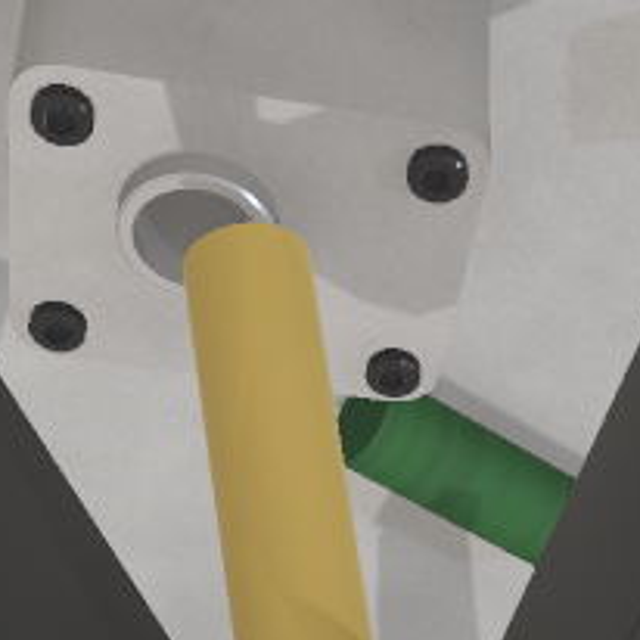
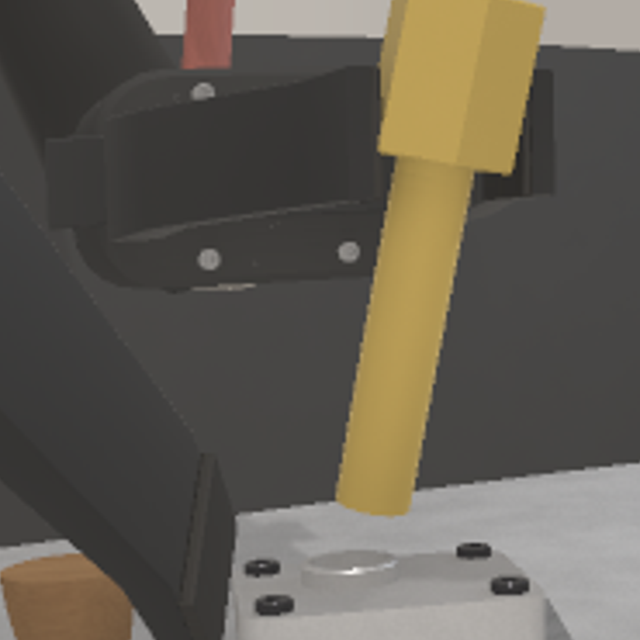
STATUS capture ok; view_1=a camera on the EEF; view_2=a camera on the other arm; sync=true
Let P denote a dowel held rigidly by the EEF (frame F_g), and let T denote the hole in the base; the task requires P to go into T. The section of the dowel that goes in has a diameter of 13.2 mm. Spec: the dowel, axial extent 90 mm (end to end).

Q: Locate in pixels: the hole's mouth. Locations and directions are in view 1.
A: [196, 240]
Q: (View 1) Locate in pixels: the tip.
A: [246, 264]
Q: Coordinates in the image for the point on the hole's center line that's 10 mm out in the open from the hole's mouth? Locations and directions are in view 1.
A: [189, 307]
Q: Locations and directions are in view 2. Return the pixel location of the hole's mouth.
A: [349, 560]
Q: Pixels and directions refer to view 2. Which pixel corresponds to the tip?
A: [372, 503]
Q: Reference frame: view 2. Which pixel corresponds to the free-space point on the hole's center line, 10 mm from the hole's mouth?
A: [346, 503]
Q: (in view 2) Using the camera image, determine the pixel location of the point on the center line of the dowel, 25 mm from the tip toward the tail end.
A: [397, 366]
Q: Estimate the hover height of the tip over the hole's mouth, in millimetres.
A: 9
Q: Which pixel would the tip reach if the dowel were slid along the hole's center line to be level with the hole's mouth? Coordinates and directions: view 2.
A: [375, 551]
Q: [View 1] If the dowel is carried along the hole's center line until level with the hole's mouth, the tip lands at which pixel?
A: [251, 206]
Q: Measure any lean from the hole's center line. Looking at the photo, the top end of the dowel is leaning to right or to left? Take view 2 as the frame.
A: right
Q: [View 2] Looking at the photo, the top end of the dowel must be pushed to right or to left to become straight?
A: left
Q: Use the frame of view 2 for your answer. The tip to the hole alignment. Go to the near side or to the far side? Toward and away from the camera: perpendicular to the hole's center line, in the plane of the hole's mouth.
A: near side
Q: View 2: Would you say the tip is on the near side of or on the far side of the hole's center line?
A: far side
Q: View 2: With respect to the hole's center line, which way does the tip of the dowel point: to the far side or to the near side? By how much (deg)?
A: 7° to the far side
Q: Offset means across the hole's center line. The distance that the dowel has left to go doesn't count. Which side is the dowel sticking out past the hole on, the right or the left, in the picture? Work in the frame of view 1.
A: right
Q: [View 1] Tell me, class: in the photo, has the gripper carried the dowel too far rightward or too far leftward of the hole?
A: It has carried it too far rightward.
